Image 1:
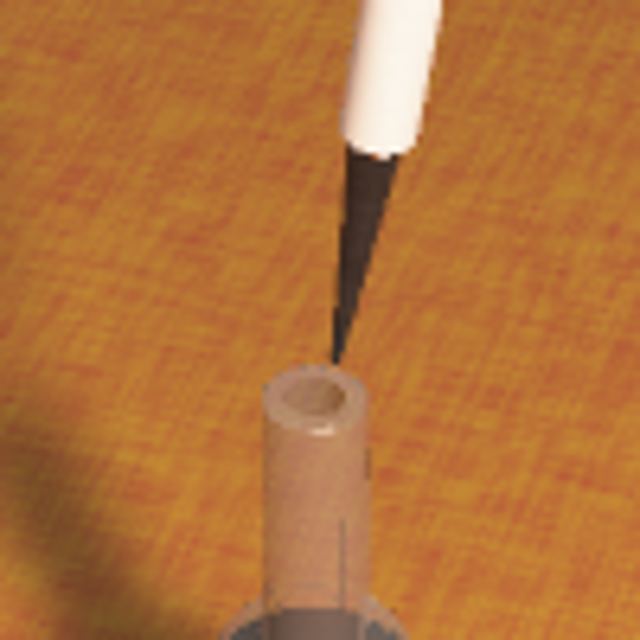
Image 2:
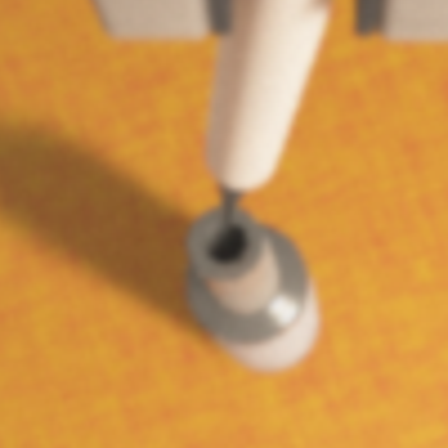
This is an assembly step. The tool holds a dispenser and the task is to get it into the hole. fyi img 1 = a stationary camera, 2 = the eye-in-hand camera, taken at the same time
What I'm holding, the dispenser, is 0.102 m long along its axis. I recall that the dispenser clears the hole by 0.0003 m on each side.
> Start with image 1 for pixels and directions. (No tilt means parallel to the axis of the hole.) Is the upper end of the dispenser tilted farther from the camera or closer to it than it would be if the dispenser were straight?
closer
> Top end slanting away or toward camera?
toward
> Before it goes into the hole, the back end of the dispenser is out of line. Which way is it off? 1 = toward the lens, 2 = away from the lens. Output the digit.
1
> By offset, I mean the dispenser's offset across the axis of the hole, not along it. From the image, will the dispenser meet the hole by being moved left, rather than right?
Yes
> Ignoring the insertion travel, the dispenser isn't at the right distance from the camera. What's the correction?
Bring it closer to the camera.
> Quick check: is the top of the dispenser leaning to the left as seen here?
No.
